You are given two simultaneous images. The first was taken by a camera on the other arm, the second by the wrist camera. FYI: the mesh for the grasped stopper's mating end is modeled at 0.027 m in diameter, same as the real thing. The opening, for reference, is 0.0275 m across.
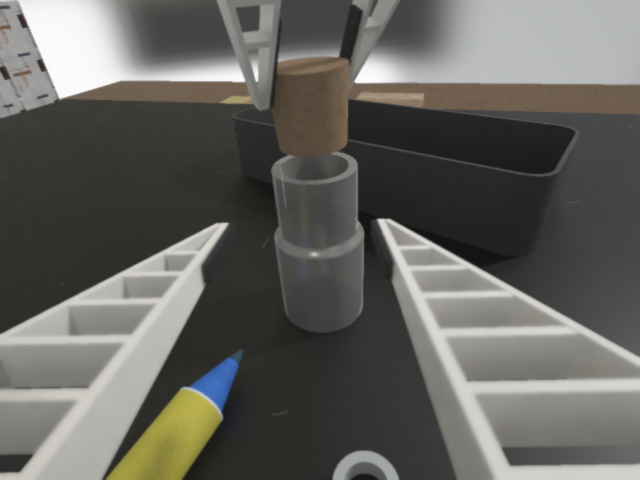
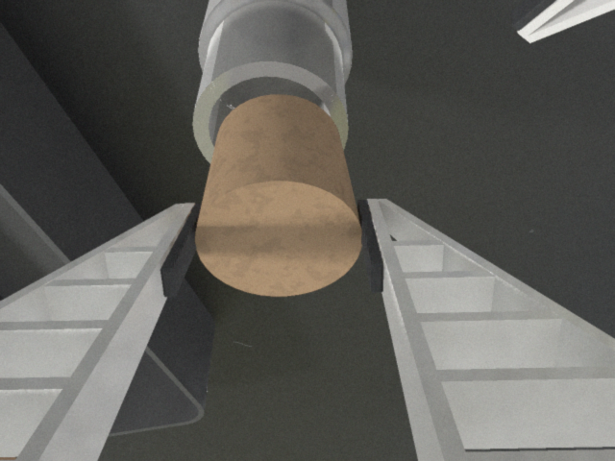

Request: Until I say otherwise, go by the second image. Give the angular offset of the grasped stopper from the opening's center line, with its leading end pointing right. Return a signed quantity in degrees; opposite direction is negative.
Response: -2

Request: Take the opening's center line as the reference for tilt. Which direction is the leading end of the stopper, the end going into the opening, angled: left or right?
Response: left

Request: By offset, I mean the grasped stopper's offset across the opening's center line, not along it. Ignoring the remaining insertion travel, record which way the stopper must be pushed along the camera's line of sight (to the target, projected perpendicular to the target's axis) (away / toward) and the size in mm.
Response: Away, 3.7 mm

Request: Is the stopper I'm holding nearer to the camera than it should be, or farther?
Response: It's nearer than it should be.

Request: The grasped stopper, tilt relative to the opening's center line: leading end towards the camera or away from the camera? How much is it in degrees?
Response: 0°
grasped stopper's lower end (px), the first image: [313, 143]
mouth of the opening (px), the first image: [314, 165]
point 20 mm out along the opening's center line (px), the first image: [311, 115]
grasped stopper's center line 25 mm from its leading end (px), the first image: [306, 71]
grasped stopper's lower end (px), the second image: [278, 148]
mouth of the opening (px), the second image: [270, 131]
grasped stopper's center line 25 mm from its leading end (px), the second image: [279, 235]
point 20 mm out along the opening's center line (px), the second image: [266, 191]
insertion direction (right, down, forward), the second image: [-0.01, -0.71, 0.70]
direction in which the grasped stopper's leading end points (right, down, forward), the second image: [-0.04, -0.71, 0.70]
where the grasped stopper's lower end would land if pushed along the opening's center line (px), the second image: [280, 118]
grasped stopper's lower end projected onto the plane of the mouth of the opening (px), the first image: [315, 170]
